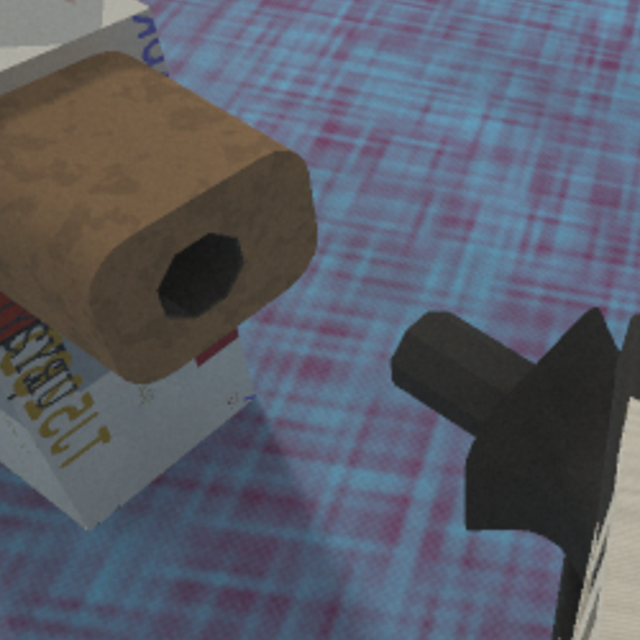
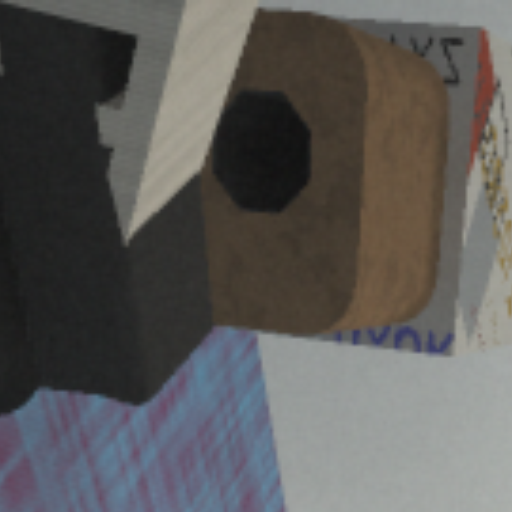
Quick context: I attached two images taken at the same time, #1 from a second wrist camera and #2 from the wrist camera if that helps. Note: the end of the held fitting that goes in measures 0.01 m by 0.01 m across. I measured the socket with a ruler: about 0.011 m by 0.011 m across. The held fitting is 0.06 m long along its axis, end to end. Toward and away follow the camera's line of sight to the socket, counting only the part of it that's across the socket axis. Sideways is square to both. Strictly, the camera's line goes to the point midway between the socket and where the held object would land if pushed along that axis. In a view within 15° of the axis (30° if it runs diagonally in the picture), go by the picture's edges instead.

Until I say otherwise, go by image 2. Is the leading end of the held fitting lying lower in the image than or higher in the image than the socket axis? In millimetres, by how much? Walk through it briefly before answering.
Tip at [138, 231], socket at [261, 152]
Gap along the axis ≈ 26.5 mm
Pushed straight in, it lands at [255, 235]
Its miss has a component of 83.7 px down in the image
Scale that way ≈ 10.33 px/mm
Offset = 83.7 / 10.33 = 8.1 mm
=> lower, 8.1 mm
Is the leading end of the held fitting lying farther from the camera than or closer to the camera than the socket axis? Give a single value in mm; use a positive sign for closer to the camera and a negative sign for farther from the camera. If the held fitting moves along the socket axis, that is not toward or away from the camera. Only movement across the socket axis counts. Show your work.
Image 2: tip at [138, 231], socket at [261, 152]
Image 1: tip at [418, 345], socket at [202, 276]
Let g be the gap along the axis, d the offset away from image 2's camera, and s the offset downward in image 2
s ≈ 8.1 mm
In image 2 it looks 10.8 mm out along the axis: 0.41 g + 0.91 d - 0.05 s = 10.8
In image 1 it looks 23.4 mm out along the axis: 0.8 g + 0.54 d + 0.27 s = 23.4
Solving: g = 26.2 mm, d = 0.5 mm
=> -0.5
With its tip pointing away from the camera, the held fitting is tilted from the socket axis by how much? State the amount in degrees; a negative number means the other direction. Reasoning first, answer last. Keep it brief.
If it were straight, the held fitting would be seen about 29° from end-on
It's seen about 29° from end-on
Its tail end leans 29 - 29 = 0°
=> 0
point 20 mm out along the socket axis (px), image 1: [327, 358]
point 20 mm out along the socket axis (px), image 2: [174, 138]
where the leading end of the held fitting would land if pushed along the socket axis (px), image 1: [256, 243]
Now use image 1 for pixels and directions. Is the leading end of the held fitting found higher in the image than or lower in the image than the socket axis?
higher
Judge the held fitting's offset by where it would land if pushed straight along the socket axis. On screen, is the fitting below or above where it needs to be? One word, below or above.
above
